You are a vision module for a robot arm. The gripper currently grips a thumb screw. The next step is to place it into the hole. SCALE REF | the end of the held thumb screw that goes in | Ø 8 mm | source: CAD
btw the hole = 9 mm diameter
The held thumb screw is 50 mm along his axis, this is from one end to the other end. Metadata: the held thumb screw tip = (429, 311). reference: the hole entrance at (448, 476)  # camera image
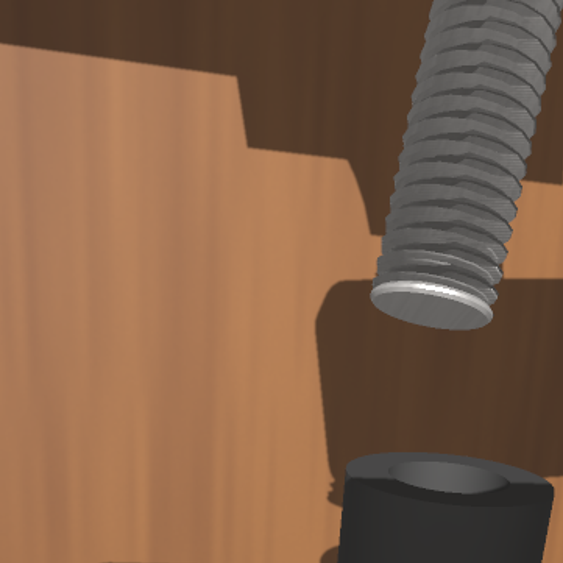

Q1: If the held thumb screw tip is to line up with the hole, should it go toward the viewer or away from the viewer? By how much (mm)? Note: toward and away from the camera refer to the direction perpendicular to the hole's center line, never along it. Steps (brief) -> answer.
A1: Tip at (429, 311), hole at (448, 476)
Gap along the axis ≈ 11.8 mm
Pushed straight in, it lands at (408, 493)
Its miss has a component of 21.8 px toward the viewer
Scale that way ≈ 3.55 px/mm
Offset = 21.8 / 3.55 = 6.1 mm
Final answer: 6.1 mm away

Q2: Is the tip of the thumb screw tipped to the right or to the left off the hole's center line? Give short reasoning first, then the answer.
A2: Tip at (429, 311)
10 mm back along its center line: (465, 150)
If it were straight, that would be at (451, 132)
The difference has a component of 15.3 px to the right
At about 16.91 px/mm, that's 15.3 / 16.91 = 0.9 mm
Its rear end leans asin(0.9 / 10) = 5° that way, so its tip points to the left
Final answer: Left

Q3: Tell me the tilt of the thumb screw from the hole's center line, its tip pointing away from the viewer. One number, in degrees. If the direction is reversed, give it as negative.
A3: -18
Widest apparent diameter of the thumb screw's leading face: 124 px
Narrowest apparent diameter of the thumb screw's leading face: 34 px
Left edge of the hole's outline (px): (388, 469)
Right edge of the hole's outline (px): (510, 483)
